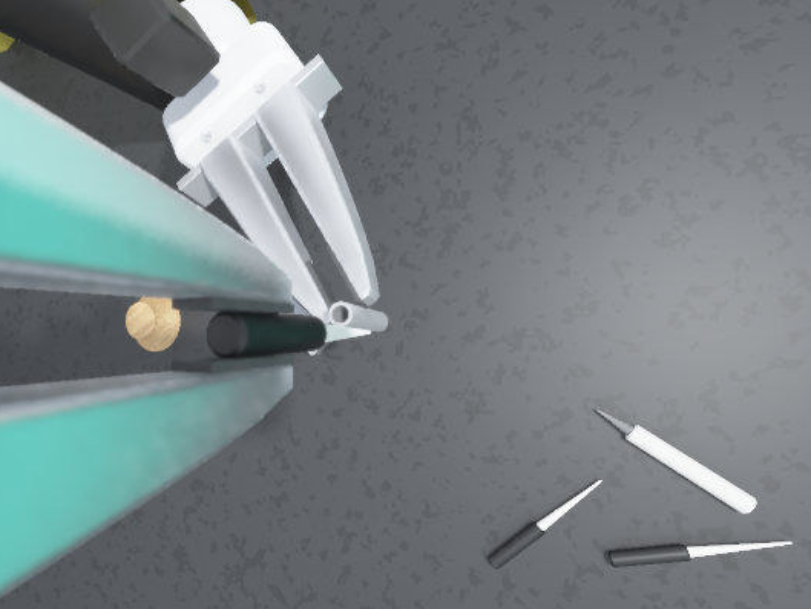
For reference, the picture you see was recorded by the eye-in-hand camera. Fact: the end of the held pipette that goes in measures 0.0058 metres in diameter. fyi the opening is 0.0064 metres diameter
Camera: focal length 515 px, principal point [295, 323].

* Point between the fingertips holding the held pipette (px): [276, 334]

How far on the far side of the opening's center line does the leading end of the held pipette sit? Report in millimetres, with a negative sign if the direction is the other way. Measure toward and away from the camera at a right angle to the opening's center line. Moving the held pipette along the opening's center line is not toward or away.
-12
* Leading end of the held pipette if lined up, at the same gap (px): [339, 313]

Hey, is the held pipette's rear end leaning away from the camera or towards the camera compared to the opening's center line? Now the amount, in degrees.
Away, 1 deg

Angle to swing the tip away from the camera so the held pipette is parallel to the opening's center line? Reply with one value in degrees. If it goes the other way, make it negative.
1
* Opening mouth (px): [340, 314]
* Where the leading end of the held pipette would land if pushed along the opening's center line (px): [370, 332]
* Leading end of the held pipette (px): [369, 332]
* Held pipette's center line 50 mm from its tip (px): [309, 333]
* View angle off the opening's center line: 20 deg
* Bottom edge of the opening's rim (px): [338, 323]
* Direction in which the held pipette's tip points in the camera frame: [0.44, 0.01, 0.90]
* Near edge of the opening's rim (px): [348, 315]

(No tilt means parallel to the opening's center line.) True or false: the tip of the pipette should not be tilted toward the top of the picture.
True

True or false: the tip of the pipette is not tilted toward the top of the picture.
False
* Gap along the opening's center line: 1 mm
